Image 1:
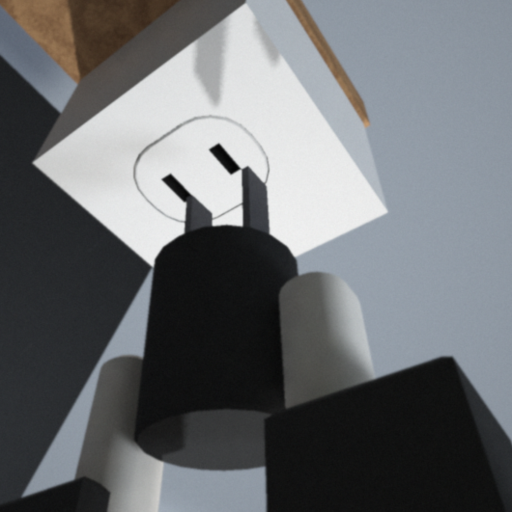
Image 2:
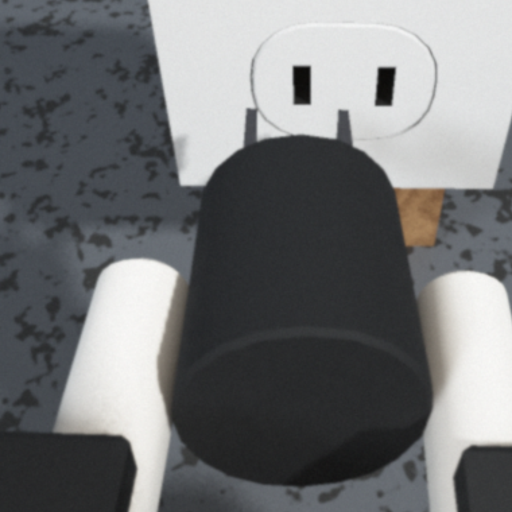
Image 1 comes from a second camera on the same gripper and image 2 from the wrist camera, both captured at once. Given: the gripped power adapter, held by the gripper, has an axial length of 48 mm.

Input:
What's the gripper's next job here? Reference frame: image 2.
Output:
Swing the gripped power adapter's rear end 2 deg left and 8 deg away from the camera, pivoting on its tip. Shift the gripped power adapter 7 mm right and 1 mm away from the camera. Then slide it straight in.
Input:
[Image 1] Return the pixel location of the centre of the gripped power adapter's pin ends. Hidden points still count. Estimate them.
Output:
[226, 190]
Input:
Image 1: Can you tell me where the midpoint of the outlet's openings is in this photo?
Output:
[200, 174]
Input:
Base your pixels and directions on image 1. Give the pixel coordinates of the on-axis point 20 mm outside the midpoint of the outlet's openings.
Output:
[191, 237]
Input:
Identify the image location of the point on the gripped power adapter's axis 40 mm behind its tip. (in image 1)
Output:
[225, 389]
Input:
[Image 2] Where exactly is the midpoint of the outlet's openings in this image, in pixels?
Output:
[343, 86]
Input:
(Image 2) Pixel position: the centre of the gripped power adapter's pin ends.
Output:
[297, 126]
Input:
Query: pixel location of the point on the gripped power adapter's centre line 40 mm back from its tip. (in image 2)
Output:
[302, 351]
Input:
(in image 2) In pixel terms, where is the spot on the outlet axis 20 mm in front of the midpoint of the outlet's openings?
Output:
[346, 179]
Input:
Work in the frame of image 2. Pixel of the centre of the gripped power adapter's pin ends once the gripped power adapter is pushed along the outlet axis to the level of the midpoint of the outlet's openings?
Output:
[299, 81]
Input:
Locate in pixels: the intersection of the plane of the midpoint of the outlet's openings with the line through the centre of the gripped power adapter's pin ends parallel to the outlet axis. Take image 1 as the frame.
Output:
[229, 160]
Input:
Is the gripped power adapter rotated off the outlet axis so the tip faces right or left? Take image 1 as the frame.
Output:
Left
